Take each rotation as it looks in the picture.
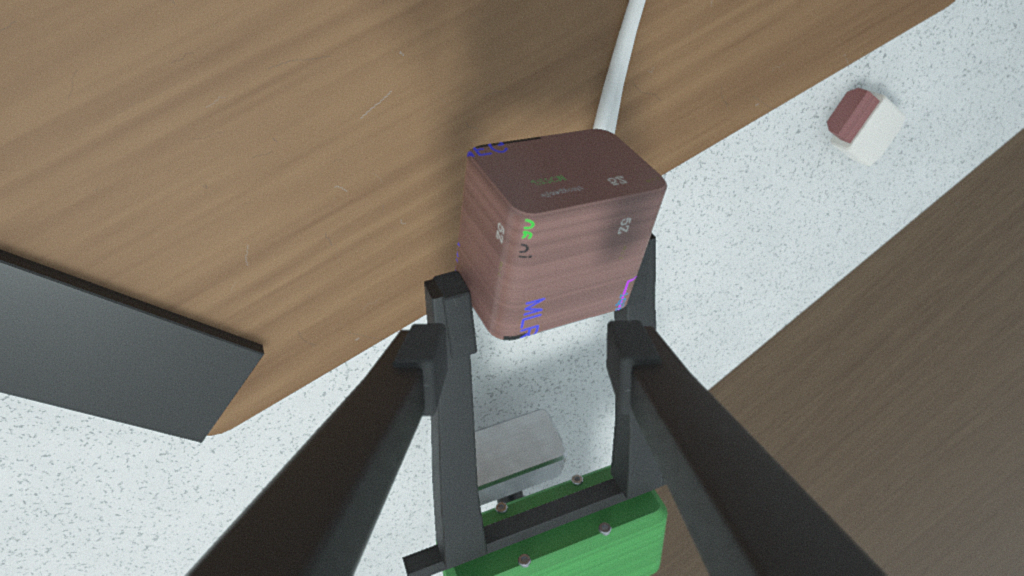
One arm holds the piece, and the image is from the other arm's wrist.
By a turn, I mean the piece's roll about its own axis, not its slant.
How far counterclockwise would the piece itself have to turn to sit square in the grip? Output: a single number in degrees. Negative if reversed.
-6
